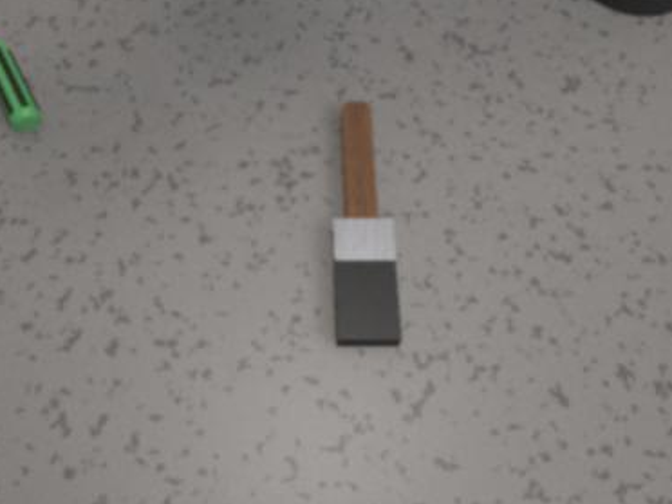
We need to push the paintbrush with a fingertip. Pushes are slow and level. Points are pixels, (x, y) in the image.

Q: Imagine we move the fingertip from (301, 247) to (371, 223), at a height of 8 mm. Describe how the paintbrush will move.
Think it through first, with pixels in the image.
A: In the image, it goes mostly right.
The center of mass is at (362, 228).
The push's line passes through the center of mass.
Pushing right, through the center of mass, slides it with almost no turn.
Answer: It slides along with almost no turn.
